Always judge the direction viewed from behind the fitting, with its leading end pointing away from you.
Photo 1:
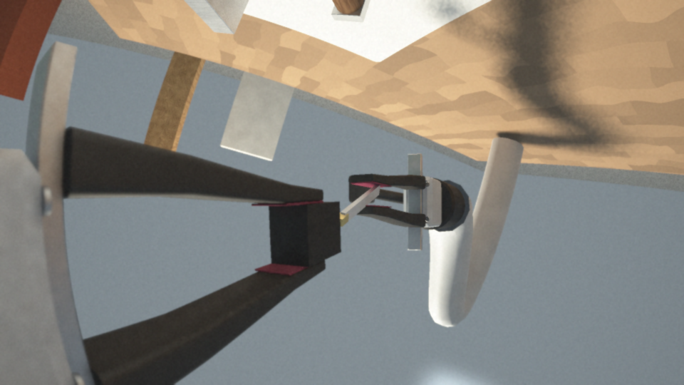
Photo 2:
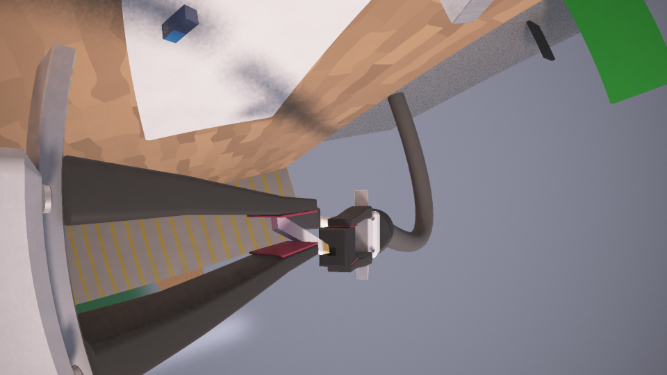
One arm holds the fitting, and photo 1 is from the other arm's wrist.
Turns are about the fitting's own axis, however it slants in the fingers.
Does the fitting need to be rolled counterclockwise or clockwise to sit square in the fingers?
clockwise
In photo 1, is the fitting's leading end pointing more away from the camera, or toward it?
toward
